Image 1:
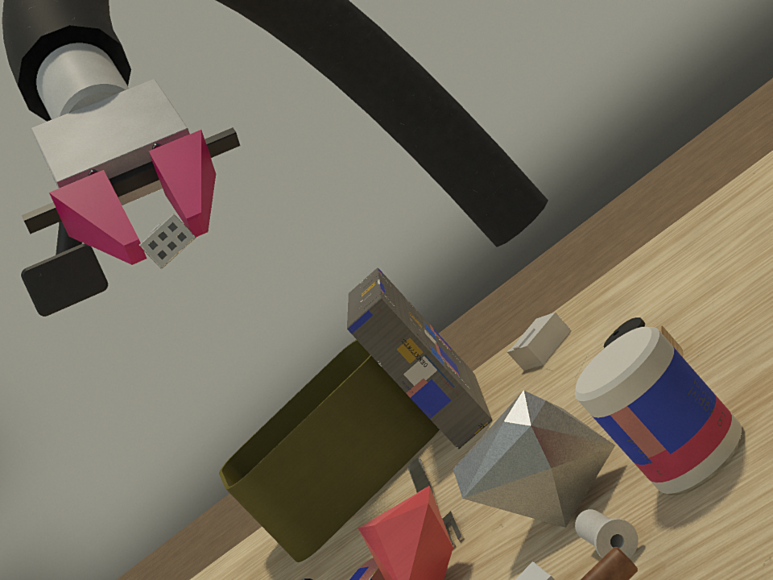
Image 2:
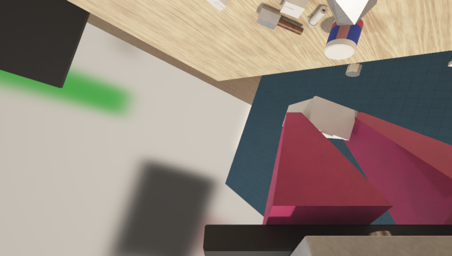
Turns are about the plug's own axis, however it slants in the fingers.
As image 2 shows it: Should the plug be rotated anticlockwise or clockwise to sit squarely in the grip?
Anticlockwise

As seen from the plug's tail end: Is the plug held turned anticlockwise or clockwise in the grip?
Clockwise

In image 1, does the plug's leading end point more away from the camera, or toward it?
Toward

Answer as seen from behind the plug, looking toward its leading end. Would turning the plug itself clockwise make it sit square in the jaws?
No
